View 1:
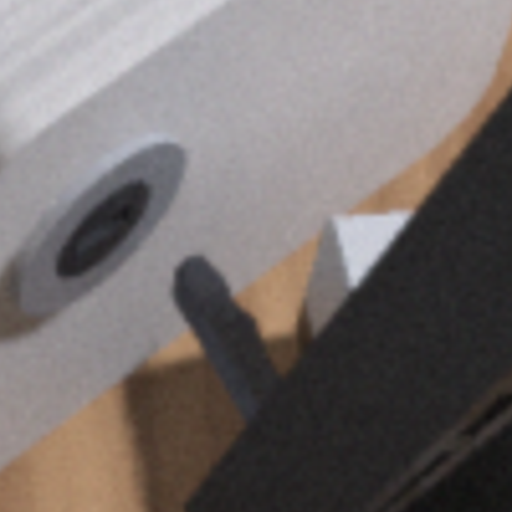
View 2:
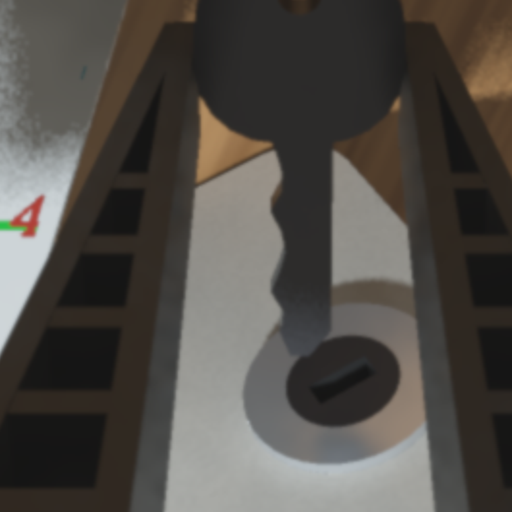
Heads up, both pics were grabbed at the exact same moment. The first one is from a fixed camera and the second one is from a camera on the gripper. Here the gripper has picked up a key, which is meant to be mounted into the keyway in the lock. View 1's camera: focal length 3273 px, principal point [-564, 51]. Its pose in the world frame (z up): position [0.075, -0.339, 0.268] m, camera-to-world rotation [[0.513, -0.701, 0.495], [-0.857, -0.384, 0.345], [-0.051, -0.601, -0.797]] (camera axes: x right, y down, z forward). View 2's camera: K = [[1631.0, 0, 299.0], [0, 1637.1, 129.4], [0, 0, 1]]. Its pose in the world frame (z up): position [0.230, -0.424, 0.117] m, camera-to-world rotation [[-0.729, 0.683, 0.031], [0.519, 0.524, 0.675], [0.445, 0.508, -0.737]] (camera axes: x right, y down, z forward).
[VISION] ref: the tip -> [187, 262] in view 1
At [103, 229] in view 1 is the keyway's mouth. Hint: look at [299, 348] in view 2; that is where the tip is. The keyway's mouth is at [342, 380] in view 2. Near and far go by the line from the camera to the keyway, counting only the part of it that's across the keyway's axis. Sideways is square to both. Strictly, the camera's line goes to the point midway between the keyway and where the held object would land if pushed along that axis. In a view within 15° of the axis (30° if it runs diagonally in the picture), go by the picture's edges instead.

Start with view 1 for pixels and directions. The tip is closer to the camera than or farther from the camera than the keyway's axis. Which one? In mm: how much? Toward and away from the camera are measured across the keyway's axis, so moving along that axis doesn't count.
Farther, 1.6 mm

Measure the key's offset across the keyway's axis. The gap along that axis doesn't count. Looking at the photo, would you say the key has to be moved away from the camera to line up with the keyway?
No

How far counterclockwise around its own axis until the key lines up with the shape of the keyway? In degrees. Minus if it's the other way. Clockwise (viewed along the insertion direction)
26

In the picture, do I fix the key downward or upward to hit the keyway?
Fix it downward in the picture.

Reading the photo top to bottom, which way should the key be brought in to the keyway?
Toward the bottom

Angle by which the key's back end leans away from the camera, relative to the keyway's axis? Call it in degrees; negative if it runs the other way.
-4

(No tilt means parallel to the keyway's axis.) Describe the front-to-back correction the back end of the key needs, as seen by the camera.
Leaning away from the camera

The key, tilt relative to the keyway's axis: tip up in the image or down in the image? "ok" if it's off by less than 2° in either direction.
Up

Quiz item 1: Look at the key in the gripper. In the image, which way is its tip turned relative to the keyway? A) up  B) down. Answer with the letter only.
A
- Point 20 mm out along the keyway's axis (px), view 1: [256, 369]
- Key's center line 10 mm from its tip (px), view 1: [240, 349]
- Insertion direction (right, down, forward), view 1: [-0.60, -0.62, 0.50]
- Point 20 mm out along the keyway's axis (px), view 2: [303, 247]
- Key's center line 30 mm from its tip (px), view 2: [299, 87]
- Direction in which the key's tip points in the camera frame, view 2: [0.00, 0.87, 0.50]
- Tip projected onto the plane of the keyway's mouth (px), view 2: [314, 396]
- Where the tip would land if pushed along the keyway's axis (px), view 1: [130, 210]
